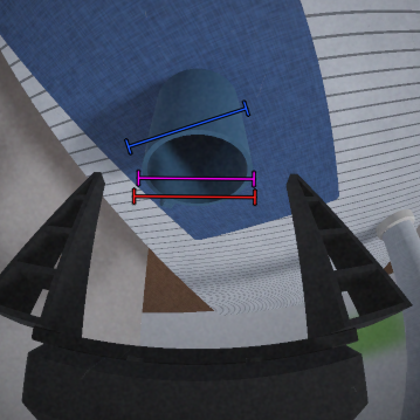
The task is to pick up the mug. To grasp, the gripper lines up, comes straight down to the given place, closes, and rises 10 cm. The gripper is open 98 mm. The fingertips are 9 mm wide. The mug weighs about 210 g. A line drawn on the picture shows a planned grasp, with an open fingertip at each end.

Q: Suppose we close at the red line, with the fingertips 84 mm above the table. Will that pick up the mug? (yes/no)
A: no
